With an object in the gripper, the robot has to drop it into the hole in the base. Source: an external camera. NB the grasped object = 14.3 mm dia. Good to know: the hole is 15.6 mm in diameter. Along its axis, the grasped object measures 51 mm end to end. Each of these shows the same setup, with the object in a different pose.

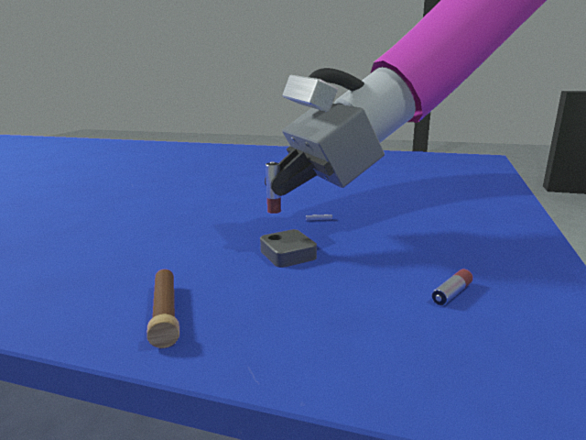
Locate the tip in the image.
(274, 211)

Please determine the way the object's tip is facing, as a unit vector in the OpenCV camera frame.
[0.01, 0.93, 0.36]

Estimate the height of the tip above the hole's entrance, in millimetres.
28.6 mm

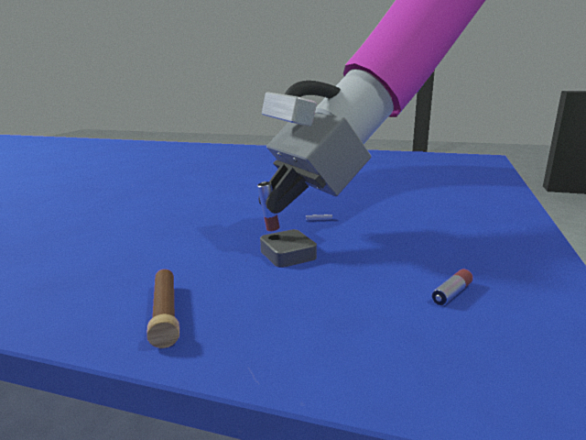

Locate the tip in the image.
(273, 228)

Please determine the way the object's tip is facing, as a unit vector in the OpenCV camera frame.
[0.15, 0.90, 0.41]

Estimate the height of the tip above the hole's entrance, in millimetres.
9.6 mm

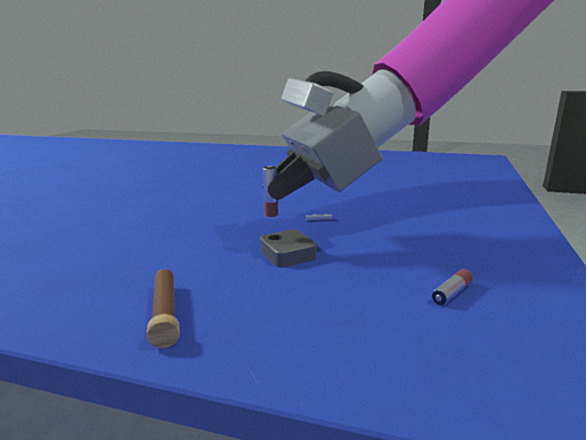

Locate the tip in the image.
(271, 215)

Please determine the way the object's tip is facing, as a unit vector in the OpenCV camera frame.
[0.00, 0.93, 0.38]

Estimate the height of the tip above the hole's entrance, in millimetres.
25.1 mm

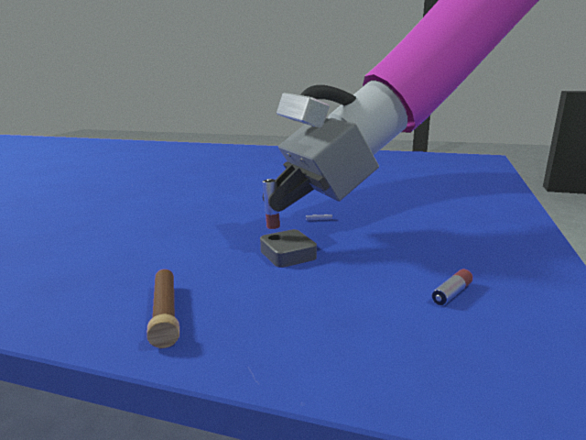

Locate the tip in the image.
(273, 227)

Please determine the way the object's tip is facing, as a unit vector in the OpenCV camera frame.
[0.06, 0.94, 0.35]

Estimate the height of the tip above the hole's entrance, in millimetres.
11.0 mm

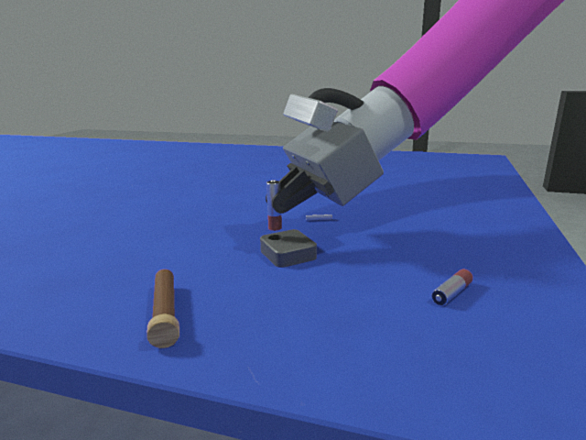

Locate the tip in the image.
(275, 228)

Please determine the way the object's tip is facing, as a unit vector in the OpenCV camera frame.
[0.01, 0.93, 0.36]

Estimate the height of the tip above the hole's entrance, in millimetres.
10.2 mm

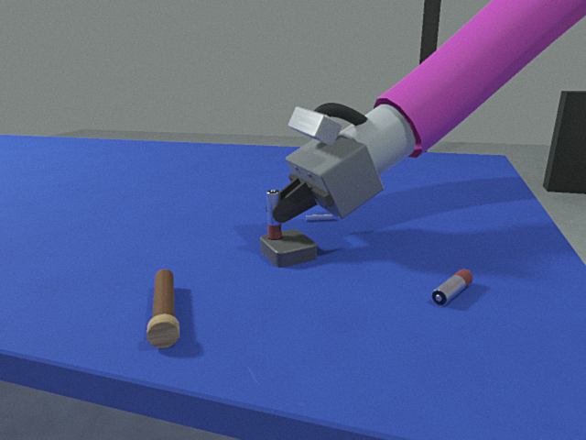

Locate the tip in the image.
(275, 237)

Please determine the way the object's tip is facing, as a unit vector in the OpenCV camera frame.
[0.01, 0.93, 0.36]

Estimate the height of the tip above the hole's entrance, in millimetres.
0.2 mm

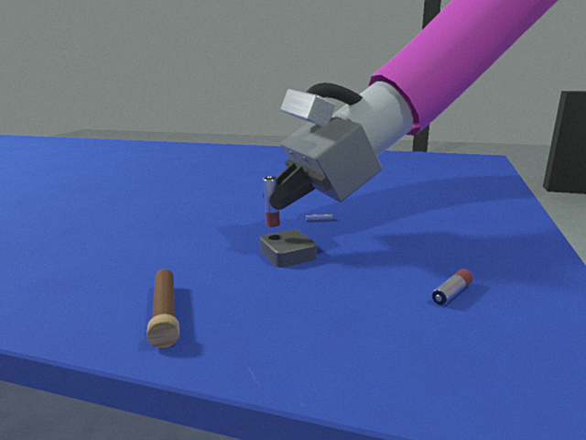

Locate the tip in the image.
(273, 225)

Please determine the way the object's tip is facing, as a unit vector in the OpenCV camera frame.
[0.04, 0.93, 0.37]

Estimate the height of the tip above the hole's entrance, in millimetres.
15.3 mm

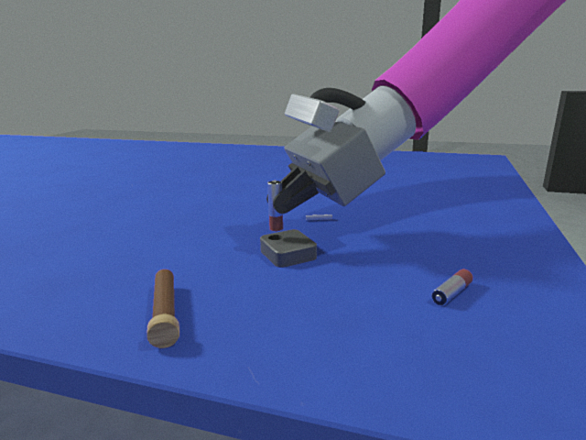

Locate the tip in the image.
(276, 229)

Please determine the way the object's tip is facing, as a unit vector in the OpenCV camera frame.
[0.01, 0.93, 0.36]

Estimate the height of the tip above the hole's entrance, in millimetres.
10.6 mm
